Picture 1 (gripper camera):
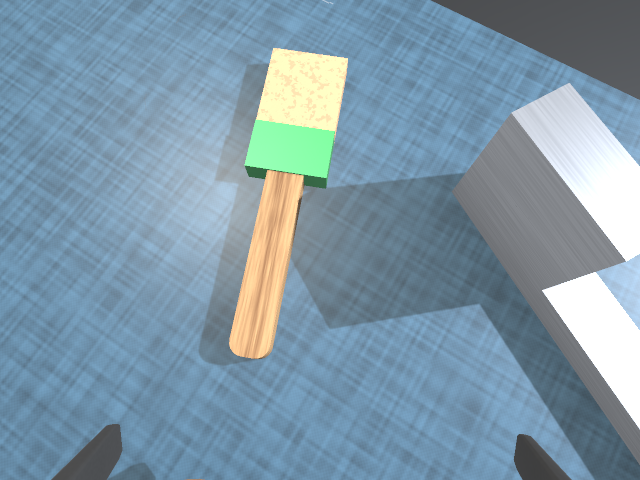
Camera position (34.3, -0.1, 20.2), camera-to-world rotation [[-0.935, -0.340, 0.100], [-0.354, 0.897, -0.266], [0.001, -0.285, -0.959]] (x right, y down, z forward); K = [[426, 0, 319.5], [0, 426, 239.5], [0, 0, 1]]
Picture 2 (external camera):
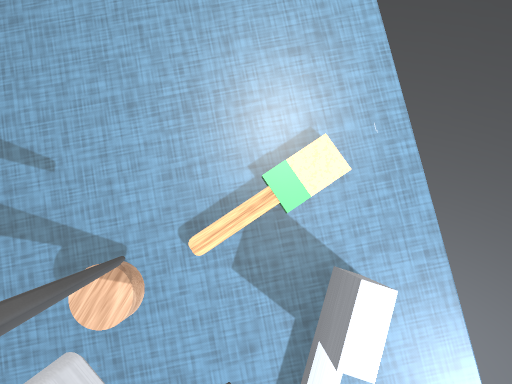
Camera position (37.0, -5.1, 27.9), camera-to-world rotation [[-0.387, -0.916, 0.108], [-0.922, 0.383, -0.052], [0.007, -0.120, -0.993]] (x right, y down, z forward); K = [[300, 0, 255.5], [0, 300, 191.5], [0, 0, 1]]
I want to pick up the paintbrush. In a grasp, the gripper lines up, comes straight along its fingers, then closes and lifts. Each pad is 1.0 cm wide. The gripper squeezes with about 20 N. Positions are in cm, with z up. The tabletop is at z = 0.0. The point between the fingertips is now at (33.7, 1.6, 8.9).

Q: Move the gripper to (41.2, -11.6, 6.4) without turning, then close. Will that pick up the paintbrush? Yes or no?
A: No
